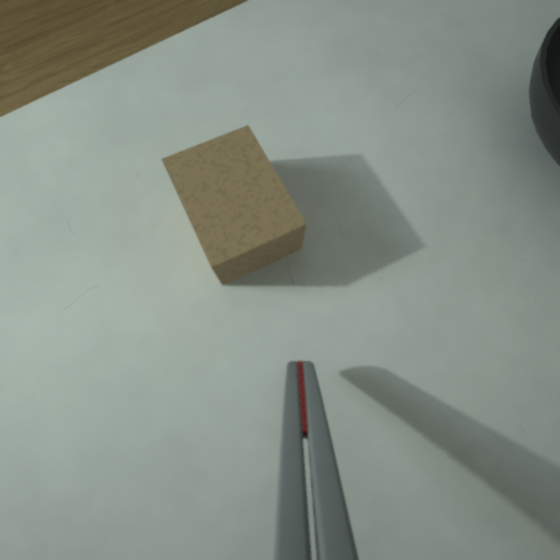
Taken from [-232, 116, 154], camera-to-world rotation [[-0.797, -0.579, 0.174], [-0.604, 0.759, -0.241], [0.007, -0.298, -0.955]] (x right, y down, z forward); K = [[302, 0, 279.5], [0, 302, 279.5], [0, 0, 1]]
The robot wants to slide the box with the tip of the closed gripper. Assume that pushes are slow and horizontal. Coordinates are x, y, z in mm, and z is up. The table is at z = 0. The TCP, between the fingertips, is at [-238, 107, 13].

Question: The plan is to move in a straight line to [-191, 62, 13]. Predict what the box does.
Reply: It slides, and turns counterclockwise by about 10° (seen from above).

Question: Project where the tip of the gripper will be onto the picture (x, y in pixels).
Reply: [277, 235]

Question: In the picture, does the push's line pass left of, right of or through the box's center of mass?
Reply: Right of it

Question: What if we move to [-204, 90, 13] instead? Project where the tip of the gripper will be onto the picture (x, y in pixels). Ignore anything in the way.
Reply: [264, 291]

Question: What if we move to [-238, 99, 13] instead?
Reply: [309, 351]

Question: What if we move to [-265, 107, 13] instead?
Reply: [349, 403]

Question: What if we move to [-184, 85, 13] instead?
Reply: [239, 261]

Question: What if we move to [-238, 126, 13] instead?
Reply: [273, 401]
